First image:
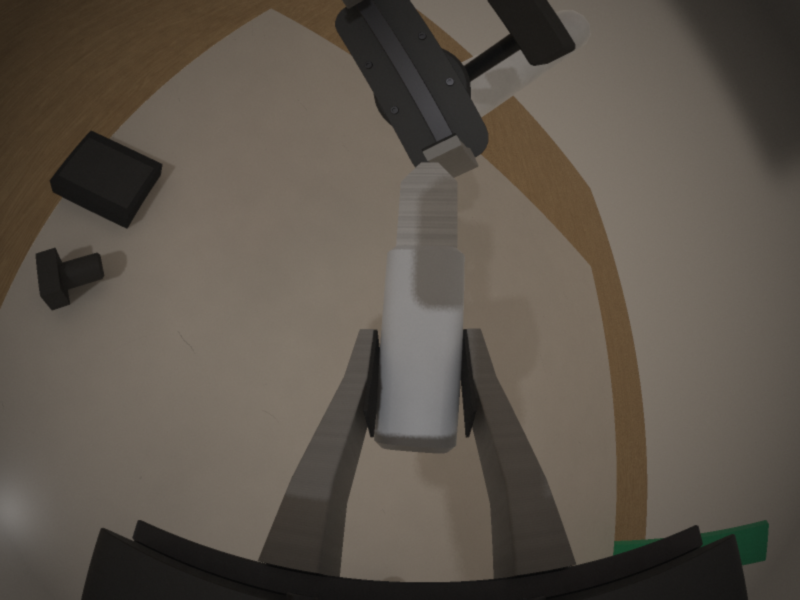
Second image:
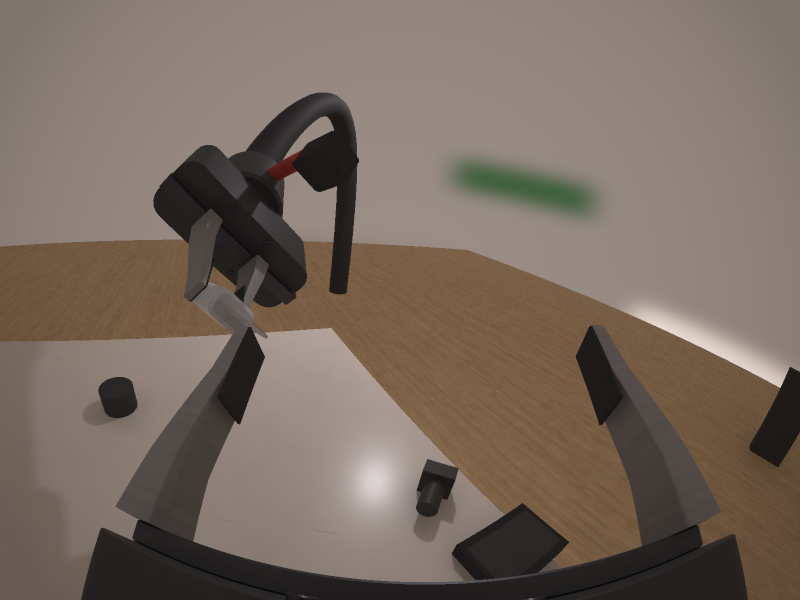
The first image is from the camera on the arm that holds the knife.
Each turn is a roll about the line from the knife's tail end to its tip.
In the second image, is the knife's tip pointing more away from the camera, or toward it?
toward

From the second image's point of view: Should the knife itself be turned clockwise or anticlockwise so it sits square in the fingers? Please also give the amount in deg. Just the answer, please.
4° anticlockwise

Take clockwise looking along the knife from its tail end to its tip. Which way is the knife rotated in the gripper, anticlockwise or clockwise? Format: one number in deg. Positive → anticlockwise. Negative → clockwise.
4

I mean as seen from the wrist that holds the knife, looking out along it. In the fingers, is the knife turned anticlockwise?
yes
